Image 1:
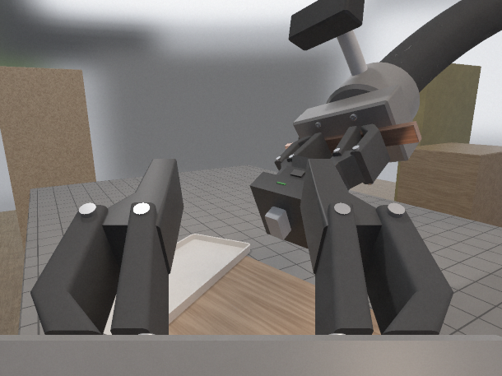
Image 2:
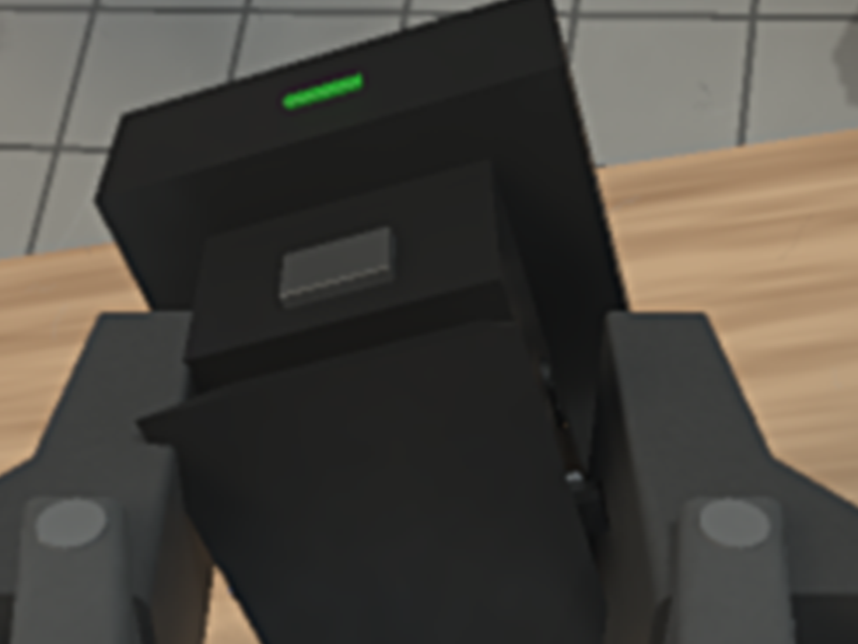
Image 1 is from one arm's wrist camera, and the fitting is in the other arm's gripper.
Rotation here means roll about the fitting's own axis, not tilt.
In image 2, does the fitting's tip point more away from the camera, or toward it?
away
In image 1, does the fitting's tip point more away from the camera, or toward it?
toward
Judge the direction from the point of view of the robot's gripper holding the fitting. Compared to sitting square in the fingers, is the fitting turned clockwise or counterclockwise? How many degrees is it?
counterclockwise, 17 degrees
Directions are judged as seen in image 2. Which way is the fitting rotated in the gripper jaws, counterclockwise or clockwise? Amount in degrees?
counterclockwise, 17 degrees
